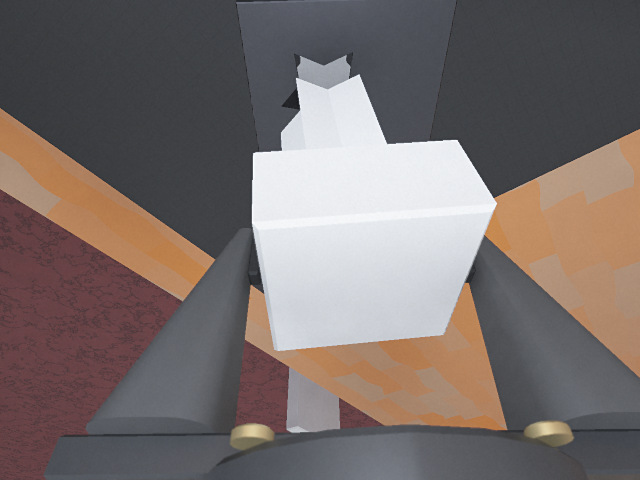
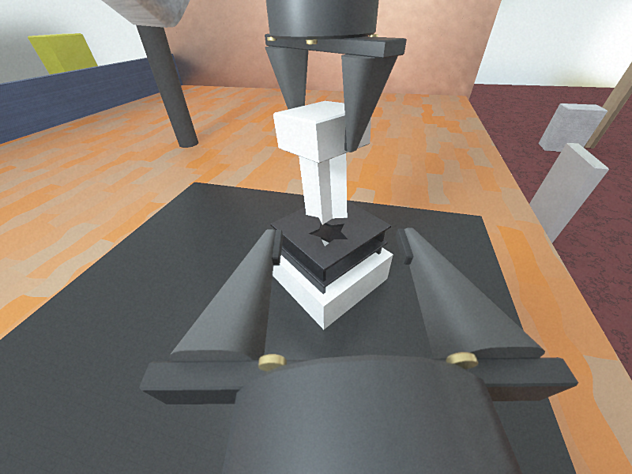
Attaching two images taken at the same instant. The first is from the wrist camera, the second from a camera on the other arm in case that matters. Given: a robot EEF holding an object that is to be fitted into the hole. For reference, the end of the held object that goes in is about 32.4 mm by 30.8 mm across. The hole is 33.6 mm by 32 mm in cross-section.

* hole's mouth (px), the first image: (324, 91)
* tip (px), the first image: (327, 116)
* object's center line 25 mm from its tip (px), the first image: (337, 158)
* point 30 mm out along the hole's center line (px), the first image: (325, 134)
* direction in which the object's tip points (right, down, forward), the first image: [-0.10, -0.71, 0.69]
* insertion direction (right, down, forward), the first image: [-0.01, -0.72, 0.70]
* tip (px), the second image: (327, 212)
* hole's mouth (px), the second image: (329, 232)
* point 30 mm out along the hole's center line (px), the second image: (329, 202)
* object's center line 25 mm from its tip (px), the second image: (325, 183)
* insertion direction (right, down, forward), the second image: [0.02, 0.76, 0.65]
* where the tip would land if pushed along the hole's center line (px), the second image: (327, 232)
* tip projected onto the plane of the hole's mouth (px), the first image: (326, 88)
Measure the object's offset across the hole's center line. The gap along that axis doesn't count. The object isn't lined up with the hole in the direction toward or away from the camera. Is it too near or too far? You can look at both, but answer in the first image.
Too near
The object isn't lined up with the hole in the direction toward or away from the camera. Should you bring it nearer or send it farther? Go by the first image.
Farther
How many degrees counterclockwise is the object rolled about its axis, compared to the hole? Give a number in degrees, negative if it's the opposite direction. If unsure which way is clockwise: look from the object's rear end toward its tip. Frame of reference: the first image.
-1
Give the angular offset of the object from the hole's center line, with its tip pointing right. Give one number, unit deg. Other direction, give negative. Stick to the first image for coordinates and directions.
-5
